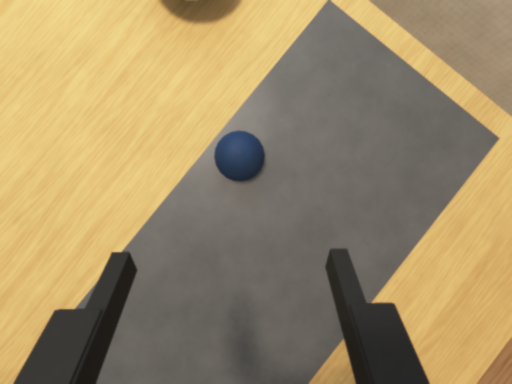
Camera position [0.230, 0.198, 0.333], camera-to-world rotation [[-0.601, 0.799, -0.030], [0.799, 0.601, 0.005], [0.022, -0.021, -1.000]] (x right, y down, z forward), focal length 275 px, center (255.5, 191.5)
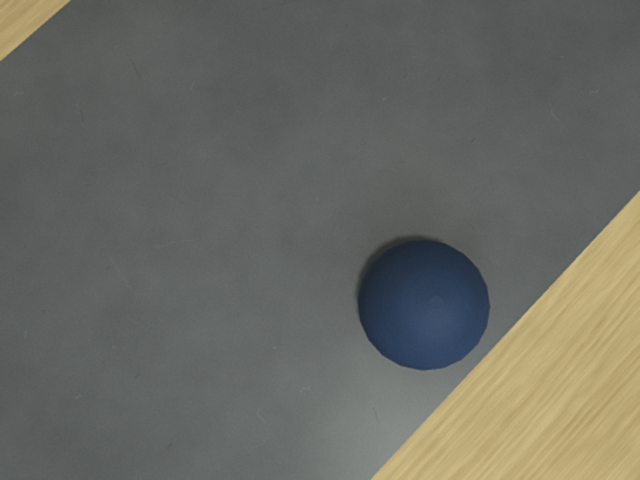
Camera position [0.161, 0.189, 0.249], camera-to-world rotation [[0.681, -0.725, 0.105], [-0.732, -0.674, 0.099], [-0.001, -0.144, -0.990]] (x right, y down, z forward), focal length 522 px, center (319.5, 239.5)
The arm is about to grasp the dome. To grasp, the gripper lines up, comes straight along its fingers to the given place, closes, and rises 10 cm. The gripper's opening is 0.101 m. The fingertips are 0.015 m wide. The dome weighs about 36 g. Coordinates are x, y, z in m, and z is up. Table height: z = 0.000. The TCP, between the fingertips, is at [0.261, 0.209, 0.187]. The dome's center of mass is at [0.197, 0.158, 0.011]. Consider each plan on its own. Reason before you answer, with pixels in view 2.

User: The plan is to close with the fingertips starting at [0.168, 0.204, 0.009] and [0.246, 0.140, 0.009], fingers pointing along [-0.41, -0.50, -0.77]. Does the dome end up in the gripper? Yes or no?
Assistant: Open fingertips: [307, 281] and [523, 251]
Their height above the table: 0.009 m
Way in: clear.
The fingers overlap it by 0.013 m from their tips.
They meet a corner or a slope.
That's too steep for friction to hold.
Answer: No

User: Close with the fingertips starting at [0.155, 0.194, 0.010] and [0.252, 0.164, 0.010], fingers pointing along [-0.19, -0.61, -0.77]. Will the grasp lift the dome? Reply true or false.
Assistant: Open fingertips: [305, 317] and [494, 208]
Their height above the table: 0.010 m
Way in: clear.
The fingers overlap it by 0.009 m from their tips.
They meet a corner or a slope.
That's too steep for friction to hold.
Answer: false
